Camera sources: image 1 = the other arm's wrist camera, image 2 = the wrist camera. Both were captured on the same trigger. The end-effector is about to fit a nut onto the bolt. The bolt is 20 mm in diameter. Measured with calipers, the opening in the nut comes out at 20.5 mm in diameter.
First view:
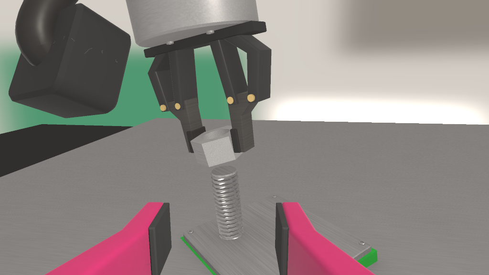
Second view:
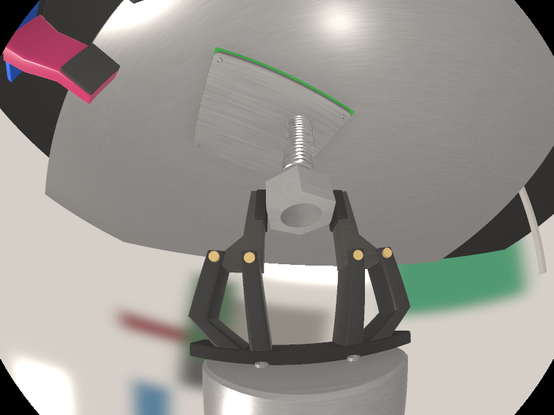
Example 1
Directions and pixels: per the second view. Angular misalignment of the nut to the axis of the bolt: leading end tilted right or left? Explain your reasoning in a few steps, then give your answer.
Leading end at (297, 190)
10 mm back along its center line: (299, 205)
If it were straight, that would be at (296, 206)
The difference has a component of 3.1 px right
At about 1.96 px/mm, that's 3.1 / 1.96 = 1.6 mm
Its rear end leans asin(1.6 / 10) = 9° that way, so its leading end points left
Answer: left

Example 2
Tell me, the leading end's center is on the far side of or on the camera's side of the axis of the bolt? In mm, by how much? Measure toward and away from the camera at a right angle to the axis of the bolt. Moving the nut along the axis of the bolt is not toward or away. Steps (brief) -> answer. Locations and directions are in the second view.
The second view: leading end at (297, 190), bolt at (298, 175)
The first view: leading end at (222, 156), bolt at (223, 170)
Let g be the gap along the axis, d the offset away from the second view's camera, and s the offset to the right in the second view
s ≈ 0.0 mm
In the second view it looks 8.2 mm out along the axis: 0.74 g + 0.67 d = 8.2
In the first view it looks 0.0 mm across the axis (right is positive): 0.56 d - 0.83 s = 0.0
Solving: g = 11.1 mm, d = 0.0 mm
Answer: 0.0 mm

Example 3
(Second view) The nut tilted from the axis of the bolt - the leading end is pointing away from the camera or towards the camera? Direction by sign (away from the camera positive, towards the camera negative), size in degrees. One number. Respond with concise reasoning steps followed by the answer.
Leading end at (297, 190)
10 mm back along its center line: (299, 205)
If it were straight, that would be at (296, 206)
The difference has a component of 0.9 px towards the camera
At about 1.07 px/mm, that's 0.9 / 1.07 = 0.8 mm
Its rear end leans asin(0.8 / 10) = 5° that way, so its leading end points away from the camera
Answer: 5
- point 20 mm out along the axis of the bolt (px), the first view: (220, 144)
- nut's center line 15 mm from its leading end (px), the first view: (216, 136)
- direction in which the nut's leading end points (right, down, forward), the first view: [0.26, 0.93, 0.27]
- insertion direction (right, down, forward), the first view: [0.09, 0.96, 0.28]
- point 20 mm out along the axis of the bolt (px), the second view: (296, 204)
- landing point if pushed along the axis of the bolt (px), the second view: (298, 175)
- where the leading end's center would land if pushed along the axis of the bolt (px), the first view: (224, 170)
